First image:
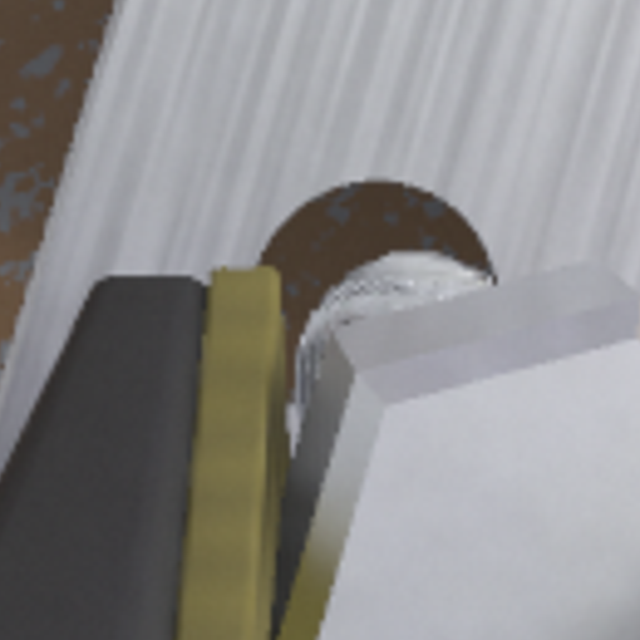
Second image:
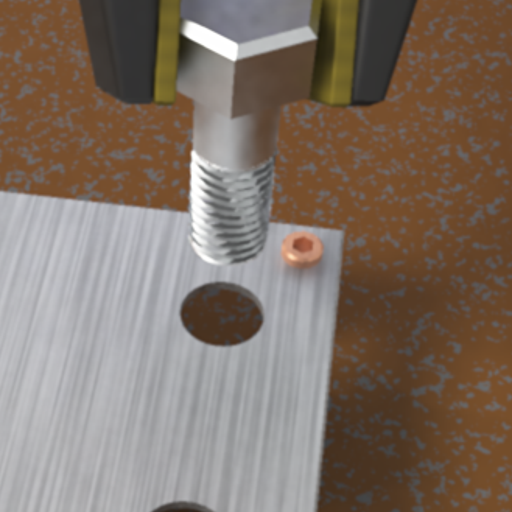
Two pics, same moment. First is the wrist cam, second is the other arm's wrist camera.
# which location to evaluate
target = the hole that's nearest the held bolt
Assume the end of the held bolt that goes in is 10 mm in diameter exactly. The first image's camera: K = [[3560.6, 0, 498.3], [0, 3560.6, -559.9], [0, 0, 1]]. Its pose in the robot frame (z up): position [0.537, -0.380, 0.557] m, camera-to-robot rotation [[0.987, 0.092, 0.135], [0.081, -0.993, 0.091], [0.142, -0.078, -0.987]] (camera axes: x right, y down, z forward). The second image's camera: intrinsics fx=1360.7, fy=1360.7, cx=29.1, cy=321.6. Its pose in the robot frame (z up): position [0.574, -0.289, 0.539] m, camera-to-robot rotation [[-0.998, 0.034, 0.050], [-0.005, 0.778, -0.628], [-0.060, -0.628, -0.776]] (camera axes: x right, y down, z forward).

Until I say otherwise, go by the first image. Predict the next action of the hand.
It's lined up and straight, so slide it straight in.
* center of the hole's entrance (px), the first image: x=374, y=307
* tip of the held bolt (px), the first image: x=412, y=373
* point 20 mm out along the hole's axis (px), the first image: x=429, y=391
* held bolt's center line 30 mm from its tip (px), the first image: x=525, y=538
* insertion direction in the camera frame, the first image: [-0.14, 0.08, 0.99]
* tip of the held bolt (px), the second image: x=227, y=238
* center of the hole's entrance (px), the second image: x=221, y=313
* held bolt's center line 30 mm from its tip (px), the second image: x=241, y=53
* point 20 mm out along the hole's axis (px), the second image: x=230, y=210
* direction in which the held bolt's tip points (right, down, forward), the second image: [0.06, 0.62, 0.78]
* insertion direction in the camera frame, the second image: [0.06, 0.63, 0.78]
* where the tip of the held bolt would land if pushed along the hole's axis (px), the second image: x=221, y=311
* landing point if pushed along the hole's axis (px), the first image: x=374, y=314

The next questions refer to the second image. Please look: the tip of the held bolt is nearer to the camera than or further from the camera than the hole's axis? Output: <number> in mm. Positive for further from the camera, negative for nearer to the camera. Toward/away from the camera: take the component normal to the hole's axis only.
0.3

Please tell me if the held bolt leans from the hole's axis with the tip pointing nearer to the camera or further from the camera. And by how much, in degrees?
further, 0.2 deg
